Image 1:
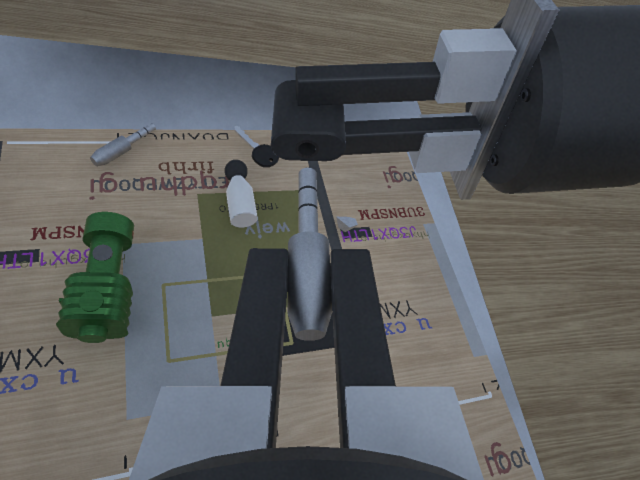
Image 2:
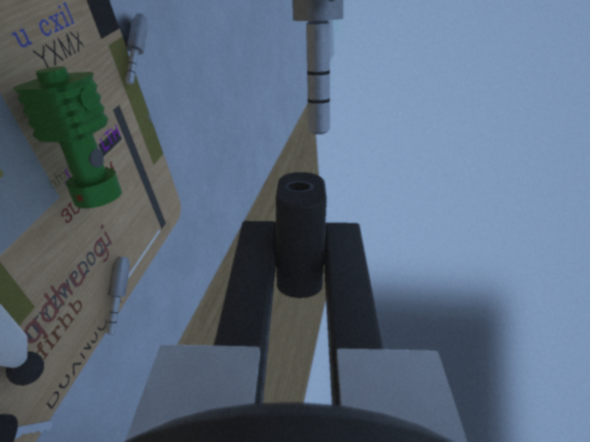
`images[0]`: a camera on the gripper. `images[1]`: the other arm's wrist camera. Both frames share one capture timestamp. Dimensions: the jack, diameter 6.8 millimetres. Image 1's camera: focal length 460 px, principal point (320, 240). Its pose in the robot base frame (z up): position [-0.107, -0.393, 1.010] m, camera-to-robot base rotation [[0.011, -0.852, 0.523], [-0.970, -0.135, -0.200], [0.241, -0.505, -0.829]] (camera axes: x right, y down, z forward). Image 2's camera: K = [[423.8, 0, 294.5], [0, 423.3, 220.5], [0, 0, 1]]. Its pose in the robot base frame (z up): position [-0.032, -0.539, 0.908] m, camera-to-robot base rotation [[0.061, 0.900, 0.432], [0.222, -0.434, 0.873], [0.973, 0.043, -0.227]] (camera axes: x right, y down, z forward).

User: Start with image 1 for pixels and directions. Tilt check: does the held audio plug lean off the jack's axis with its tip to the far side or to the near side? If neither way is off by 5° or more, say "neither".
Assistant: neither
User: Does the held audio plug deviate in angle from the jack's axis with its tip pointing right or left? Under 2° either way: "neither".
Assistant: neither
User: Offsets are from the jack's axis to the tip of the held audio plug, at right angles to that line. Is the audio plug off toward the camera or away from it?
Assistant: toward
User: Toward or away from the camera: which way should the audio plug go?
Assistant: Away from the camera
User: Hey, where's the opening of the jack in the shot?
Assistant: (306, 149)
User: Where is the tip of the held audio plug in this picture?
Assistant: (307, 171)
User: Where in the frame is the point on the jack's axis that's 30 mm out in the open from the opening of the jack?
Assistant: (306, 209)
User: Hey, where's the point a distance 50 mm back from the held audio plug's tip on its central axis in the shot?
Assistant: (309, 300)
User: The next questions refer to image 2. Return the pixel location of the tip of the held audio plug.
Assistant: (319, 132)
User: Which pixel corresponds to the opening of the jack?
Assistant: (299, 186)
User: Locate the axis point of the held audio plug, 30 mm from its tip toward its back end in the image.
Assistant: (318, 19)
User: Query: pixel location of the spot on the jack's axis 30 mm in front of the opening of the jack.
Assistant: (300, 87)
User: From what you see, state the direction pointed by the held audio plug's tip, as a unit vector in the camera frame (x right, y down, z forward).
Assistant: [0.04, 0.88, 0.47]
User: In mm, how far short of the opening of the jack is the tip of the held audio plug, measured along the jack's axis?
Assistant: 17.3 mm
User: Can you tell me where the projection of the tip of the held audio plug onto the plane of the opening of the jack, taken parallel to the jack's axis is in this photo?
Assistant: (317, 187)
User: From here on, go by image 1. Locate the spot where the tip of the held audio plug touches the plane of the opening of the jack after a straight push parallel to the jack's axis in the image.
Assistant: (307, 138)
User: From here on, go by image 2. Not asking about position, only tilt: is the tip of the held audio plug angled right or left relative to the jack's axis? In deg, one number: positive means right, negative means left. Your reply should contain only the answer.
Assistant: 3
